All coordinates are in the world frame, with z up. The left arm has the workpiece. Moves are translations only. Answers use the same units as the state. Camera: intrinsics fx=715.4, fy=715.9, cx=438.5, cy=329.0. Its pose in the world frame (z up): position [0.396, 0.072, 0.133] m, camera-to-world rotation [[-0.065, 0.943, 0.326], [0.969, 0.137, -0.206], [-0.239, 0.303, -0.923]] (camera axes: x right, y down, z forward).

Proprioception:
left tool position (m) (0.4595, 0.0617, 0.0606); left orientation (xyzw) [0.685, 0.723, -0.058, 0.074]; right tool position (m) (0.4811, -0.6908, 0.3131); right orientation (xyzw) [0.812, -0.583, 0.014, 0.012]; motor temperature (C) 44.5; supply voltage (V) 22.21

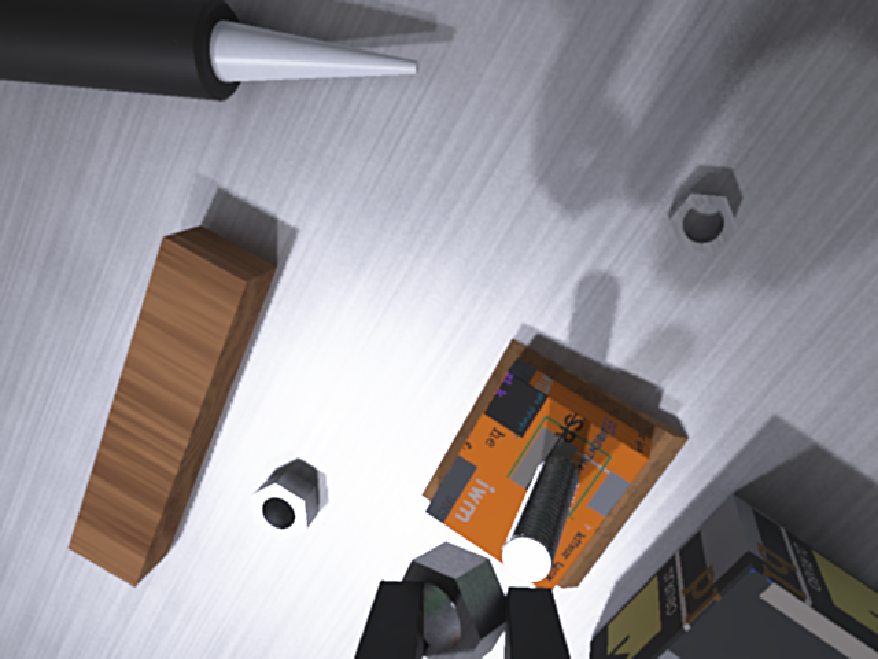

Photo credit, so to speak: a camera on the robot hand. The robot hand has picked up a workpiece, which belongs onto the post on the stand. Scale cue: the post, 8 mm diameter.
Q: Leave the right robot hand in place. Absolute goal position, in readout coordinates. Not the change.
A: (0.4811, -0.6908, 0.3131)
